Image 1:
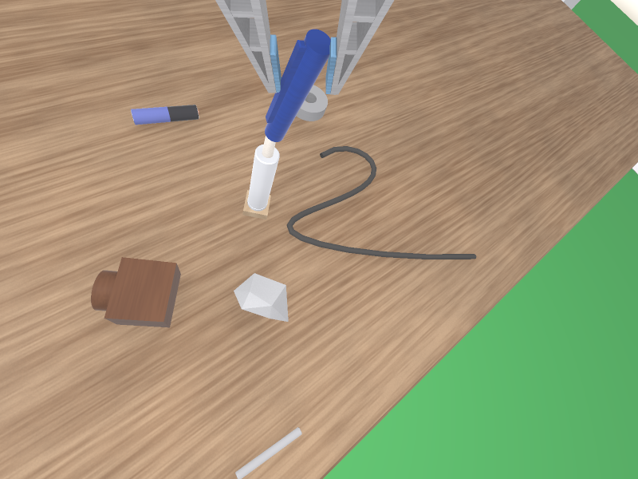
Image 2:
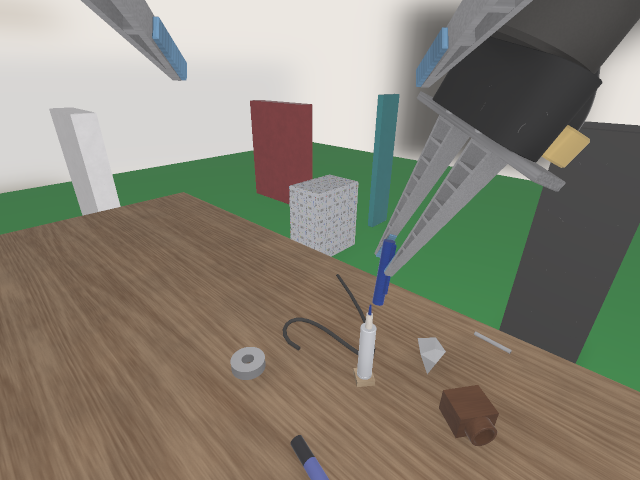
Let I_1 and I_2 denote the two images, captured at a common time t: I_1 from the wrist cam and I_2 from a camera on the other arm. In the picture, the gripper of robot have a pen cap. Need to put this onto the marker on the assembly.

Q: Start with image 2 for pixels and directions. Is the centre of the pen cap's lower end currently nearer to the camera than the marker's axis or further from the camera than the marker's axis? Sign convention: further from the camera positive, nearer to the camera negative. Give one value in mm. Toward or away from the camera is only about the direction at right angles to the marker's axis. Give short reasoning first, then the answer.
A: Image 2: bottom at (377, 303), marker at (370, 305)
Image 1: bottom at (274, 133), marker at (273, 124)
Let g be the gap along the axis, d the offset away from image 2's camera, and s the offset to the right in image 2
s ≈ 5.7 mm
In image 2 it looks 2.5 mm out along the axis: 0.81 g + 0.59 d - 0.01 s = 2.5
In image 1 it looks 1.1 mm across the axis (right is positive): 0.95 d - 0.3 s = 1.1
Solving: g = 1.0 mm, d = 3.0 mm
Final answer: +3.0

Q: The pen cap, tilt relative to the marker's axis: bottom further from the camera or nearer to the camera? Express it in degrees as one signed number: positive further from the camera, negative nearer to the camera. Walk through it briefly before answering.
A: If it were straight, the pen cap would be seen about 54° from end-on
It's seen about 64° from end-on
Its rear end leans 64 - 54 = 10° further from the camera, so its bottom points nearer to the camera
Final answer: -10

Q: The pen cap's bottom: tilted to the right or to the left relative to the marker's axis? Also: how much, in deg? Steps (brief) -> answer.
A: Bottom at (377, 303)
50 mm back along its center line: (388, 247)
If it were straight, that would be at (383, 250)
The difference has a component of 4.9 px to the right
At about 1.29 px/mm, that's 4.9 / 1.29 = 3.8 mm
Its rear end leans asin(3.8 / 50) = 4° that way, so its bottom points to the left
Final answer: 4° left

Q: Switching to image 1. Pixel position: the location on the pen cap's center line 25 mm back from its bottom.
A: (290, 100)

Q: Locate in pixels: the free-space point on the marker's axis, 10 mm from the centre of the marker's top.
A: (276, 108)

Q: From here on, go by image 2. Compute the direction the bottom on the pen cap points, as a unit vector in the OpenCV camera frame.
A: [-0.12, 0.95, 0.29]

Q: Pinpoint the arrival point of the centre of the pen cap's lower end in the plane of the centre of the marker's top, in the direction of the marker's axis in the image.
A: (377, 304)

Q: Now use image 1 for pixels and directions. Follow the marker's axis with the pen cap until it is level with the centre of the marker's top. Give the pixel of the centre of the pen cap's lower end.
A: (274, 134)

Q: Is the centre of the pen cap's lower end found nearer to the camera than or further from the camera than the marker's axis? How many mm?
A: 6.3 mm nearer

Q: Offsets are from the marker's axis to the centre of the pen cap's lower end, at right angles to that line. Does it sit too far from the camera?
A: No.

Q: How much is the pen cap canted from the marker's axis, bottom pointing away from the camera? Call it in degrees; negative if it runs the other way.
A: +7
